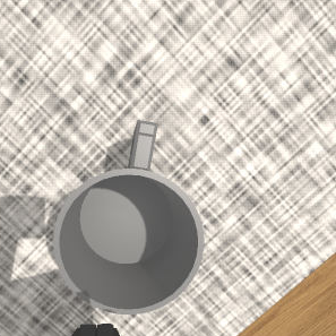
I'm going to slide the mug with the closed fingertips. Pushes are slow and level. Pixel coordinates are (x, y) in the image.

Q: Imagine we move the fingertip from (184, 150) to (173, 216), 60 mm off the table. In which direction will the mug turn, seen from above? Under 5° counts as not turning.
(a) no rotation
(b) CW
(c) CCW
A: b
